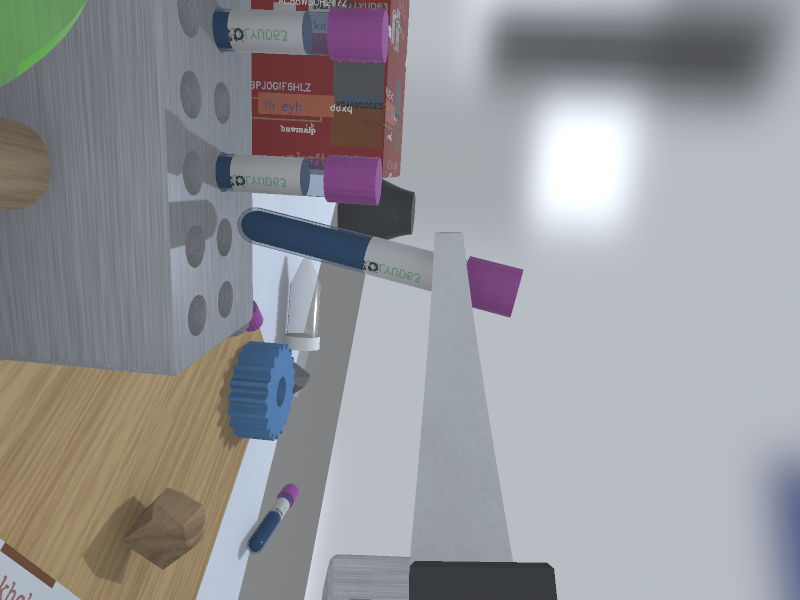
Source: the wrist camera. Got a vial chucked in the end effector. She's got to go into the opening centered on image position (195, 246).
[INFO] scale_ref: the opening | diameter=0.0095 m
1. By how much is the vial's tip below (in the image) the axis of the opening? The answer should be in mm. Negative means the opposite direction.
-6.5
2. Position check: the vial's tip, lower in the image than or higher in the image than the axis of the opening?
higher
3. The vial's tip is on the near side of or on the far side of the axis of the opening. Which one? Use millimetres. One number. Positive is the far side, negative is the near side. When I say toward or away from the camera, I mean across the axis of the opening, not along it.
13.3
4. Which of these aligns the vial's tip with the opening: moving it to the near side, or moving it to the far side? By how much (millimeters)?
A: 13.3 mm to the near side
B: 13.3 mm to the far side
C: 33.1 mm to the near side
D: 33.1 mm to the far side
A
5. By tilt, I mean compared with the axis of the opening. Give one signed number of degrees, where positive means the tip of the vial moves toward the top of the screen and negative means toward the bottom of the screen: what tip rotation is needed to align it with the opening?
-10
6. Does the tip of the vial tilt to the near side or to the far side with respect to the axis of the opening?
far side
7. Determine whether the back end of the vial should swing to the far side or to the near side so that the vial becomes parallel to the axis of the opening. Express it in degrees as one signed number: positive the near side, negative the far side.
-7
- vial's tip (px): (240, 221)
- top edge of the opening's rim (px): (196, 224)
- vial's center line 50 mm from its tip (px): (438, 273)
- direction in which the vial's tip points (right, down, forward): [-0.95, -0.26, 0.18]
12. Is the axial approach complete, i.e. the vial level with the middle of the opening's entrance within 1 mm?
no
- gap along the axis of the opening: 4.8 mm
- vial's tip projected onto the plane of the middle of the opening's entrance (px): (221, 220)
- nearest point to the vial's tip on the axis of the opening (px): (216, 247)
